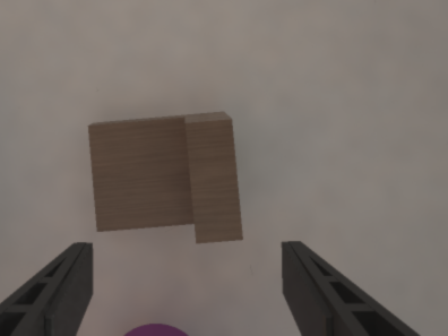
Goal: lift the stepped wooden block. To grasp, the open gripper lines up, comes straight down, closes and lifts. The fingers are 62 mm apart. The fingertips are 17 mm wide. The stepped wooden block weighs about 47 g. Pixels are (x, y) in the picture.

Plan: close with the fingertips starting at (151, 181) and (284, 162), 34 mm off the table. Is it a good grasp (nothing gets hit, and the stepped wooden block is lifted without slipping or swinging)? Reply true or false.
true
